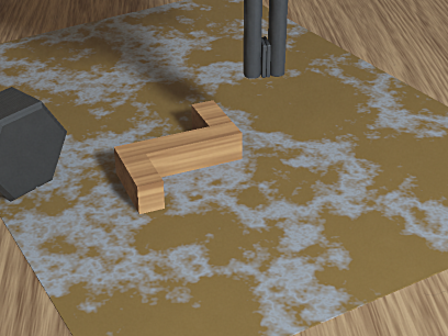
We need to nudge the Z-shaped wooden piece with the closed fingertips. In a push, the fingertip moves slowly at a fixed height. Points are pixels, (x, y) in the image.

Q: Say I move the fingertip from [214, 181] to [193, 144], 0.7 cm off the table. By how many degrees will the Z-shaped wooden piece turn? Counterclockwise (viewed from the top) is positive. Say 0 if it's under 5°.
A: 19
